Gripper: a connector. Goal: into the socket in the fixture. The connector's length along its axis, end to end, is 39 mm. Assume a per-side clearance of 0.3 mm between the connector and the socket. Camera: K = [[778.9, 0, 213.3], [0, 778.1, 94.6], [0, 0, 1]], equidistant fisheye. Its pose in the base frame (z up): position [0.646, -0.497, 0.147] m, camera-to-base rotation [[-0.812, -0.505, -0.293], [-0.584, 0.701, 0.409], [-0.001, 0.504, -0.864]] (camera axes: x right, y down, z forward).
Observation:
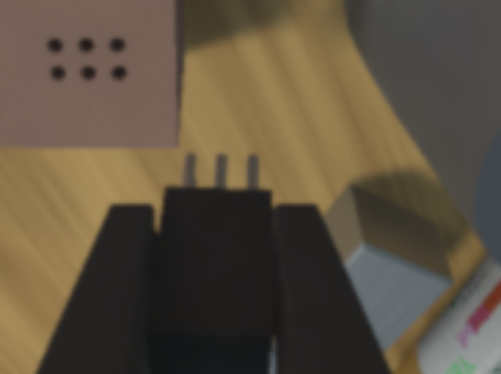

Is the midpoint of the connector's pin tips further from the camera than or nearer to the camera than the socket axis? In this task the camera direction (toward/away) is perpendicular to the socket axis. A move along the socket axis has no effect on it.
Further
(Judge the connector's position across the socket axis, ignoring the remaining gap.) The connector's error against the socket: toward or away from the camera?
Away
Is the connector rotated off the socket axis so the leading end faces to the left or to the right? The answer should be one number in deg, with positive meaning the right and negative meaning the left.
2
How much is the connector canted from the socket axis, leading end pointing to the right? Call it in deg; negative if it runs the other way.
2
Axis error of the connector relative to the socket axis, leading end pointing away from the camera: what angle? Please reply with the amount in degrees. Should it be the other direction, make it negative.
-4
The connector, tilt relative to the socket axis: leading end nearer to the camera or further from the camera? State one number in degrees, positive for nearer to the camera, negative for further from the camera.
4
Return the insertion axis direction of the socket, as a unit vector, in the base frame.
[0.00, 0.00, -1.00]
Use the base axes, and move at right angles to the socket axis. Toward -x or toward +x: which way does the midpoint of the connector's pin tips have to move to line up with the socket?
+x
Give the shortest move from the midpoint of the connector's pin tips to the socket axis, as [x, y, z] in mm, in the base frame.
[27.8, -1.4, 0.0]
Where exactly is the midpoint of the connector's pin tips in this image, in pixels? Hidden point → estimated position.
(221, 169)
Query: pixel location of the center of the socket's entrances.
(87, 59)
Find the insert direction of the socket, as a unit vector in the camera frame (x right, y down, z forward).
[0.00, -0.50, 0.86]
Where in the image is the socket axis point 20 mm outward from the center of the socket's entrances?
(67, 126)
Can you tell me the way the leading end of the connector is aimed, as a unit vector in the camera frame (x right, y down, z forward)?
[0.05, -0.56, 0.82]
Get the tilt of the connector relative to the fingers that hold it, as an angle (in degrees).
3
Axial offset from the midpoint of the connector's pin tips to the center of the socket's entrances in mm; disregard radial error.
6.0 mm
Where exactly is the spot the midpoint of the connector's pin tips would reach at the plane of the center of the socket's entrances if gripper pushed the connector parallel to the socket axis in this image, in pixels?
(221, 149)
